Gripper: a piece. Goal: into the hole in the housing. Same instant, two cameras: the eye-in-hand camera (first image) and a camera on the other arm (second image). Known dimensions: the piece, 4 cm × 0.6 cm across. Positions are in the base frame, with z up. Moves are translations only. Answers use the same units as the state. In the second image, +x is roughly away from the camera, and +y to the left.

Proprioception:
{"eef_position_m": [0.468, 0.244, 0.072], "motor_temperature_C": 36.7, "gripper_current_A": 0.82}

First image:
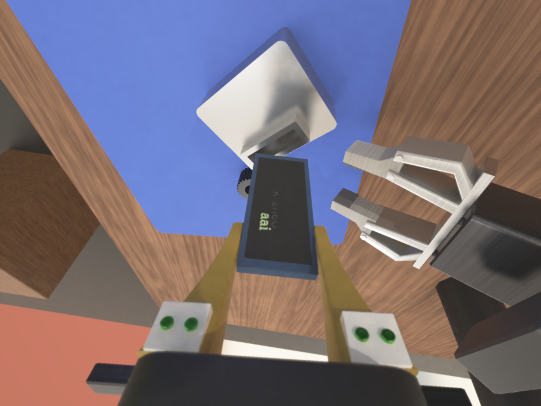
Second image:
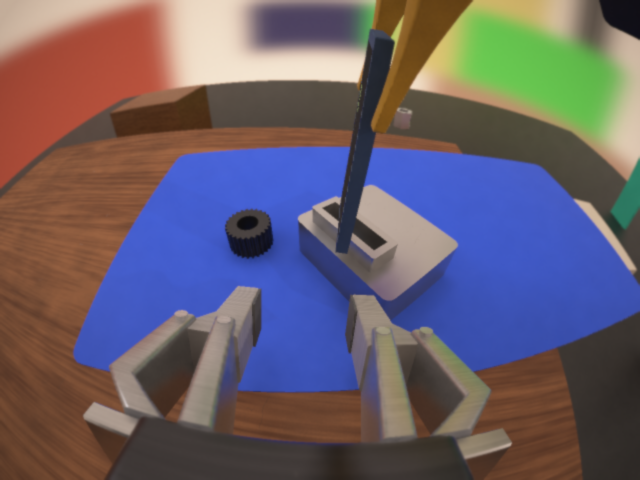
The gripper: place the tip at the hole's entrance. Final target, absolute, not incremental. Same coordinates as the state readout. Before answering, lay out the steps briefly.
Now at [0.468, 0.244, 0.072]
Move by [0.007, -0.006, -0.004]
x: 0.468 + 0.007 = 0.475
y: 0.244 - 0.006 = 0.238
z: 0.072 - 0.004 = 0.068
So: [0.475, 0.238, 0.068]

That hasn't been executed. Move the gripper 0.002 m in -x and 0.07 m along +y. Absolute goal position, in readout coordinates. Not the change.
[0.466, 0.314, 0.072]
